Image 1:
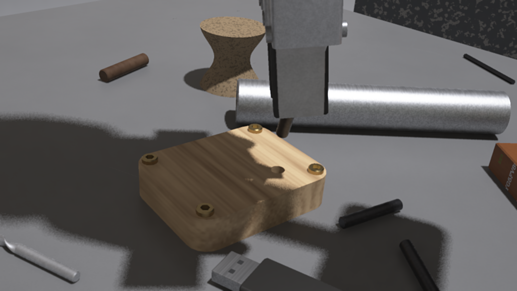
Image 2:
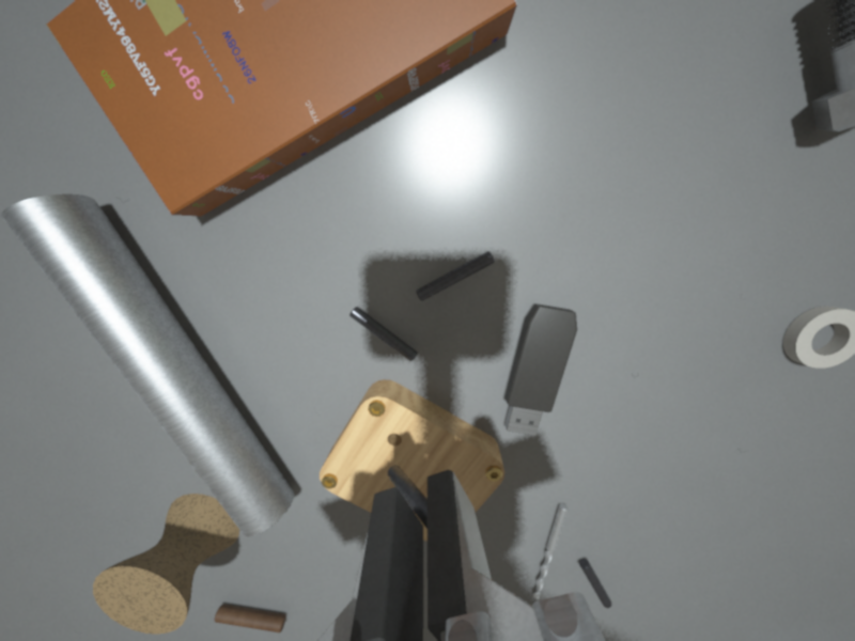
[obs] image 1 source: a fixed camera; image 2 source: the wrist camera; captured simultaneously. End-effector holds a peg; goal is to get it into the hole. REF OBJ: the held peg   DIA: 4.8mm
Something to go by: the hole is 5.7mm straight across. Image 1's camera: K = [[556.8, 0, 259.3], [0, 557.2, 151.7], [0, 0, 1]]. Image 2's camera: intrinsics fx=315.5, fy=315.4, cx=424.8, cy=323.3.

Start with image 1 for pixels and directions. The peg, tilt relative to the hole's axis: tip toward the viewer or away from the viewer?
away

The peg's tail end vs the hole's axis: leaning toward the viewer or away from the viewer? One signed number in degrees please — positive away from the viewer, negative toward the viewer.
-32
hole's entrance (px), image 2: (394, 439)

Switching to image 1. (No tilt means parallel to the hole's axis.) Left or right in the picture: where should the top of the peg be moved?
Left
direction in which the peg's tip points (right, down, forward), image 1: [-0.12, 0.46, 0.88]
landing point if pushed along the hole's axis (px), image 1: (277, 172)
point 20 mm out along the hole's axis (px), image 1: (282, 124)
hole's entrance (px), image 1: (277, 169)
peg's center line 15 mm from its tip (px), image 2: (411, 494)
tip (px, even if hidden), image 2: (393, 471)
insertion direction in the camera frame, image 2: [0.05, -0.29, 0.96]
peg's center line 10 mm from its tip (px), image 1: (286, 119)
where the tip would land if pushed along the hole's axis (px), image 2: (400, 437)
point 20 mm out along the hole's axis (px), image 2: (385, 479)

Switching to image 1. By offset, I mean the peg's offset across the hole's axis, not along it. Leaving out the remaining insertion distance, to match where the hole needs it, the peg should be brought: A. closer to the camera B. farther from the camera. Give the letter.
B

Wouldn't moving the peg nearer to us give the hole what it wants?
No
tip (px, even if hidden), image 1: (282, 133)
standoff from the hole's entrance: 18 mm
